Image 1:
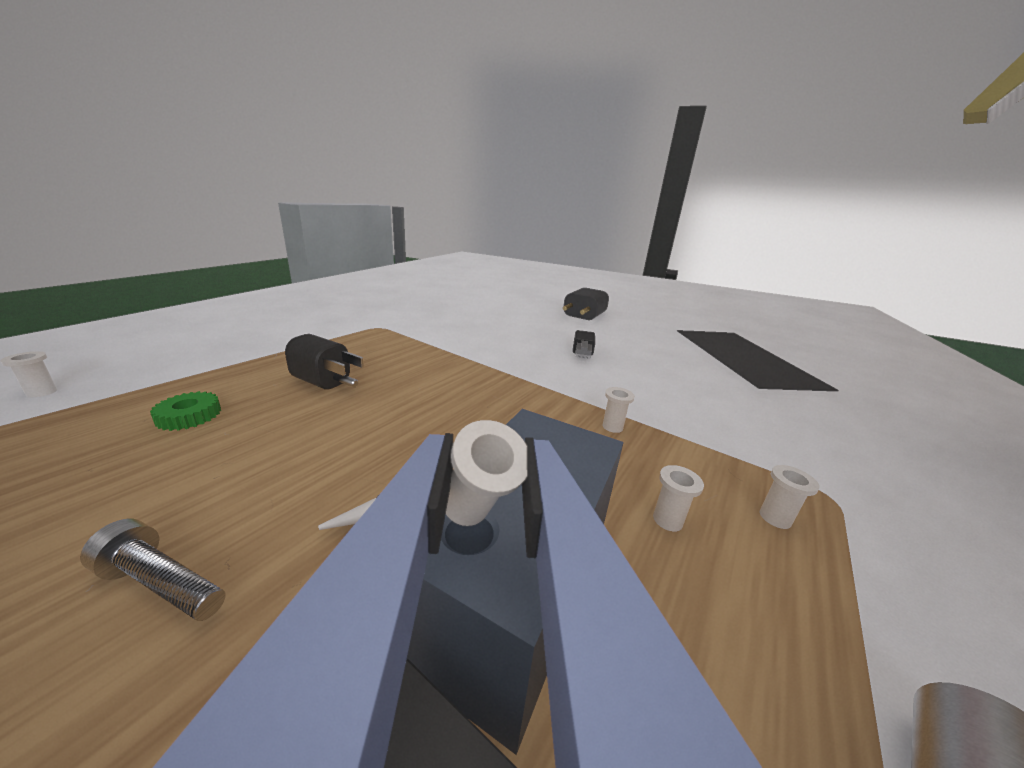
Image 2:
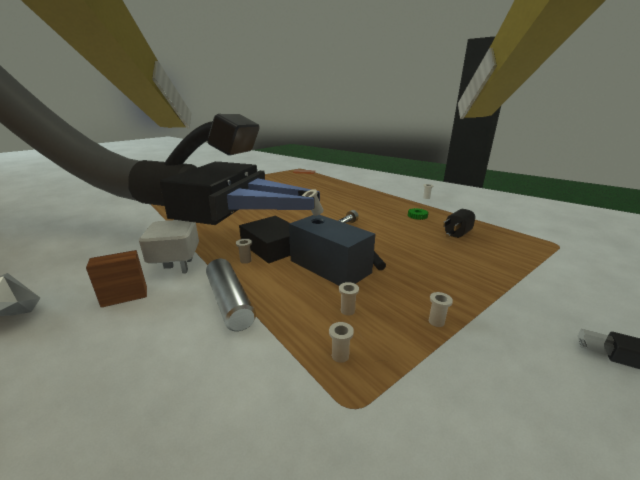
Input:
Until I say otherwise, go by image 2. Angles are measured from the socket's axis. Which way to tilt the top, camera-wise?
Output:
Away from the camera.
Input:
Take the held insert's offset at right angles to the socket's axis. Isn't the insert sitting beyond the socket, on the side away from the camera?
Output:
Yes
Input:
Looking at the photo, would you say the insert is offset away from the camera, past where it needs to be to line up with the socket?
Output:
Yes
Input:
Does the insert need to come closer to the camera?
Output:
Yes.
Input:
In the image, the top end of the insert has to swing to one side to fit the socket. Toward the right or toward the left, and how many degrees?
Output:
Toward the right, 23.3°
